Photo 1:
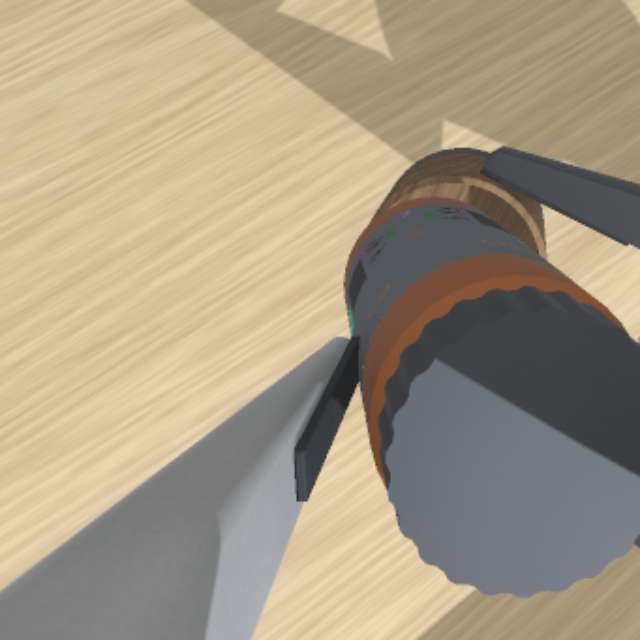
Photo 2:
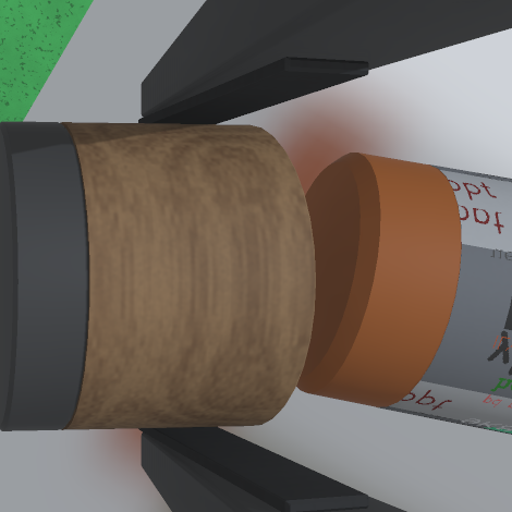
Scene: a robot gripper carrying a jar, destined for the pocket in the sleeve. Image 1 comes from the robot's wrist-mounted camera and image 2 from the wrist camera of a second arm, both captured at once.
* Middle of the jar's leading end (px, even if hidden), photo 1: (431, 280)
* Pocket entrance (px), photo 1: (453, 267)
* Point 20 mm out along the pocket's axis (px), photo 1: (446, 294)
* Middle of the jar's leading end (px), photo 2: (312, 270)
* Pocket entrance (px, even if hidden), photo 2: (241, 274)
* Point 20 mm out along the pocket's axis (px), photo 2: (360, 274)
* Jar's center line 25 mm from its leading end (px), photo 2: (467, 298)
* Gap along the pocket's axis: 1.4 cm
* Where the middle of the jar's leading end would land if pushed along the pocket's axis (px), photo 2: (231, 270)
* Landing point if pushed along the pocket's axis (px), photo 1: (437, 262)

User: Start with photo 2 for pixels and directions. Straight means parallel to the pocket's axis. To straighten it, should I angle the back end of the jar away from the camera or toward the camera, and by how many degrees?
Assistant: Away from the camera, 9.9 degrees

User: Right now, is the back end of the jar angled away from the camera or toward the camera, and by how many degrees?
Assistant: Toward the camera, 9.9 degrees

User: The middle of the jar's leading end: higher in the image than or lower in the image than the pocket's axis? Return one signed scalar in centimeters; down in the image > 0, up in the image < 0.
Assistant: -0.1

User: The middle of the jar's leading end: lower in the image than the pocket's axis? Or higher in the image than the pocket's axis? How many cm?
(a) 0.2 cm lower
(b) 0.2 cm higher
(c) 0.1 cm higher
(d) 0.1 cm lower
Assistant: c

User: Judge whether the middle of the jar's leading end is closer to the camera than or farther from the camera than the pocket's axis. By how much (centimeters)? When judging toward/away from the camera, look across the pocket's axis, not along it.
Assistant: Farther, 0.4 cm

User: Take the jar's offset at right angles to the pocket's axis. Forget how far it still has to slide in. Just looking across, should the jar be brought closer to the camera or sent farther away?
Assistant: closer

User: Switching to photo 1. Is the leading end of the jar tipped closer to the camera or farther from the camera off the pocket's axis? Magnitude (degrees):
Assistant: Farther, 9.2 deg

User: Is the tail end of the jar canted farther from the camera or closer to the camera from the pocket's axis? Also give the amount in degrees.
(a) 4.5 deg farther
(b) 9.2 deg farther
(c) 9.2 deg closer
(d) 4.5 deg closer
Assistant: c

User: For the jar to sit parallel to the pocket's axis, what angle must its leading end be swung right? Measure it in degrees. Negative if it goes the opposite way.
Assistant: +11.7

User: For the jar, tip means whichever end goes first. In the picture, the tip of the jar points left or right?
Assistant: left
